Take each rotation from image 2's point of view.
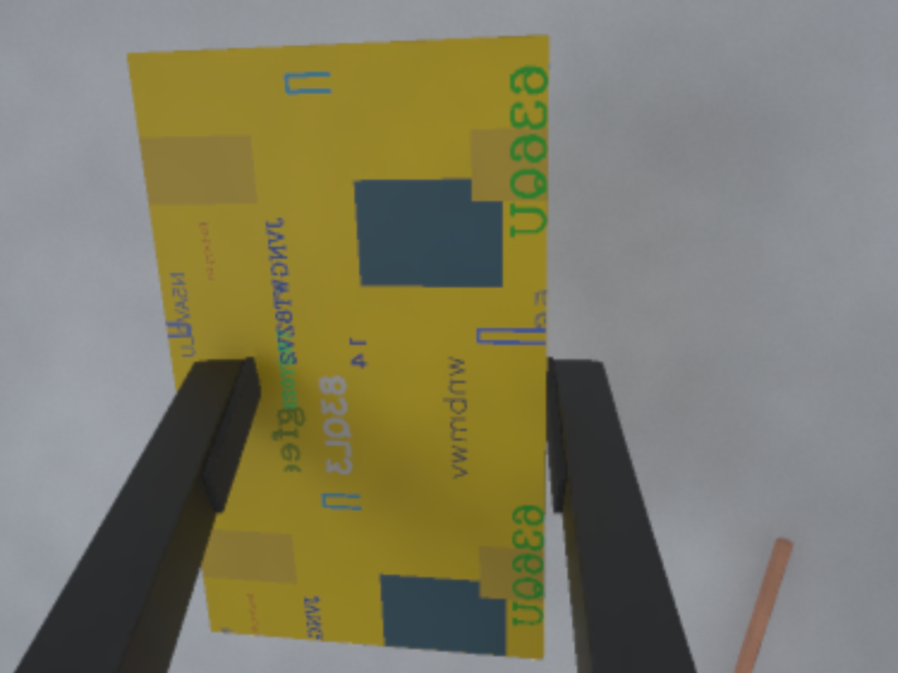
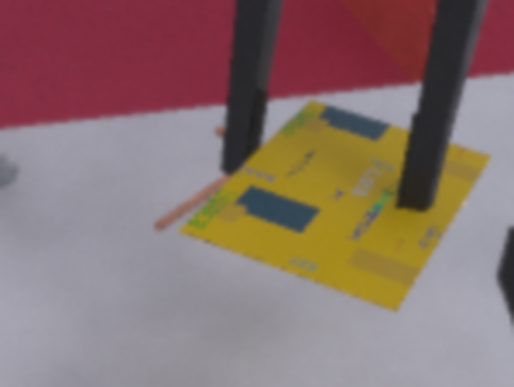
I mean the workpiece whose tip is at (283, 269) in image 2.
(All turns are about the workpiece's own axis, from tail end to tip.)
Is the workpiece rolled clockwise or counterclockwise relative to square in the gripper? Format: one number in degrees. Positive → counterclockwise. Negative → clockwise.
-9
